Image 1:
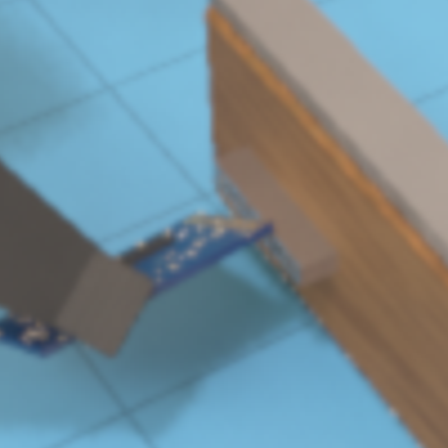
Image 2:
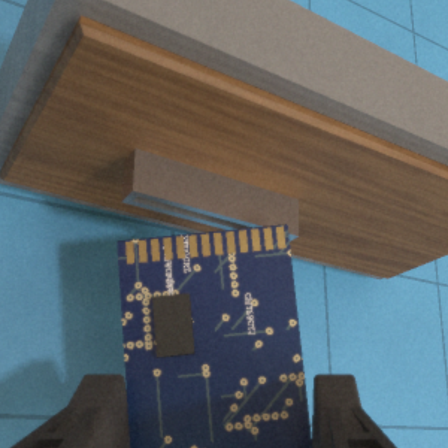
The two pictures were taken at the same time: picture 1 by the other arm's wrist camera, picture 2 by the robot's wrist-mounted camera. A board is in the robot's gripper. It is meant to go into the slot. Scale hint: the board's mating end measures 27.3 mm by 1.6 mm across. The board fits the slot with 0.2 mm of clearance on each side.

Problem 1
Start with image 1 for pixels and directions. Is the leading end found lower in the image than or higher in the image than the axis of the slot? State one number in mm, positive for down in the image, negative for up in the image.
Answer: -2
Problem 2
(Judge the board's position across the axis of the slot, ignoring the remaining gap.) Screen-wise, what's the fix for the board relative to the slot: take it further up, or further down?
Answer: Take it further down on the screen.
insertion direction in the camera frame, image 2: [0.00, -0.97, 0.25]
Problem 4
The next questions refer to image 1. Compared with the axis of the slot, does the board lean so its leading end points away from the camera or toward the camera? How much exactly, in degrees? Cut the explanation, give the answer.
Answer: away, 5 degrees
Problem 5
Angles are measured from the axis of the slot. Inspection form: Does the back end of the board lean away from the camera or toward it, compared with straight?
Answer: The back end leans 5° toward the camera.
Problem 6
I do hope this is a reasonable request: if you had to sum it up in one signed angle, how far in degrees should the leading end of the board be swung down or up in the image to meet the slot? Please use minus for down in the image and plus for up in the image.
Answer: -6°
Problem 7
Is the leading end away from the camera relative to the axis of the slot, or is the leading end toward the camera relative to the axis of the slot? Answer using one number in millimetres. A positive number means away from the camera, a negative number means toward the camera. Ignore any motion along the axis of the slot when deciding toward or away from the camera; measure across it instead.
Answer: 2
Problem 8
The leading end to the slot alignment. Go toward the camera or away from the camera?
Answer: toward
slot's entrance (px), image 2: x=215, y=220
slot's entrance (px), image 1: x=255, y=221
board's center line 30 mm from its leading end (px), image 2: x=219, y=420
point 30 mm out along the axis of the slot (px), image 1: x=95, y=288
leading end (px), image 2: x=202, y=233
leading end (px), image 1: x=234, y=220
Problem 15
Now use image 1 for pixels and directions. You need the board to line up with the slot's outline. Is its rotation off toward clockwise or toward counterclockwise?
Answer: It's off toward counterclockwise.
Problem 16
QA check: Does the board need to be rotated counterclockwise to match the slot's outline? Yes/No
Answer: No
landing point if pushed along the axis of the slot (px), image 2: x=203, y=217
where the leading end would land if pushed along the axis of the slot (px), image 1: x=249, y=214
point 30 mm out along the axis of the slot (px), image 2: x=210, y=402
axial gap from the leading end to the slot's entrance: 3 mm
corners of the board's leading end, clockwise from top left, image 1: x=196, y=211, x=272, y=221, x=275, y=230, x=199, y=219
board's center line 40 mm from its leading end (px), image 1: x=34, y=330
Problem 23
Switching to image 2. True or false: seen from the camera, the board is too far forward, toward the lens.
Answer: True
